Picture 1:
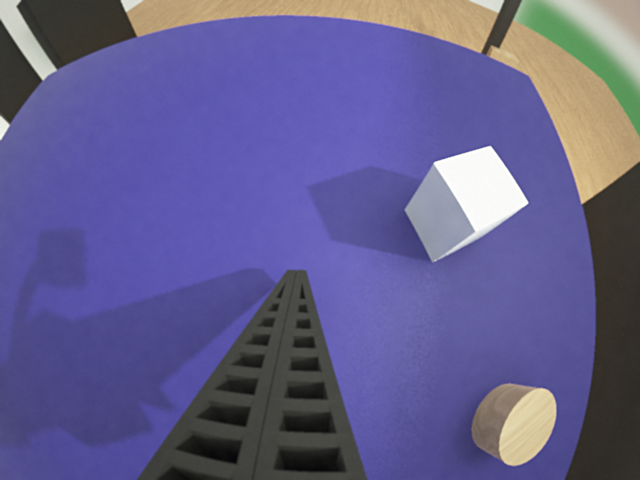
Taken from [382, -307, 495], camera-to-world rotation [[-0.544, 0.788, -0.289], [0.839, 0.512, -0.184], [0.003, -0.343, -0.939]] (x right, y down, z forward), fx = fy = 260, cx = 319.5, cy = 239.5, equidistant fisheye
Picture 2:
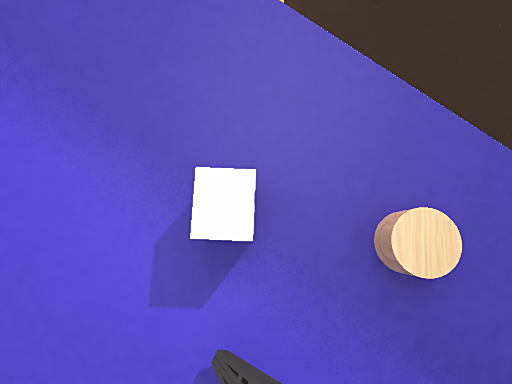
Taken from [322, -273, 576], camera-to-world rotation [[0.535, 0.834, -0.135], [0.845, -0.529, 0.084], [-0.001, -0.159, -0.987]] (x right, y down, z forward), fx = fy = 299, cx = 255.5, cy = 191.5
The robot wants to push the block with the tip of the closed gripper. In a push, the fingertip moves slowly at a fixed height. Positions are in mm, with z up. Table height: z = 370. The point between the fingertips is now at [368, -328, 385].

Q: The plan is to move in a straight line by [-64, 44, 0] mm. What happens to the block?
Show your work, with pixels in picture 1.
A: The push goes from [297, 278] to [442, 218].
In picture 1, it goes mostly right.
The center of mass is at [463, 206]. Projected to the push's height, it's at [457, 212].
The push's line passes through the center of mass.
Pushing right, through the center of mass, slides it with almost no turn.
Answer: It slides along with almost no turn.
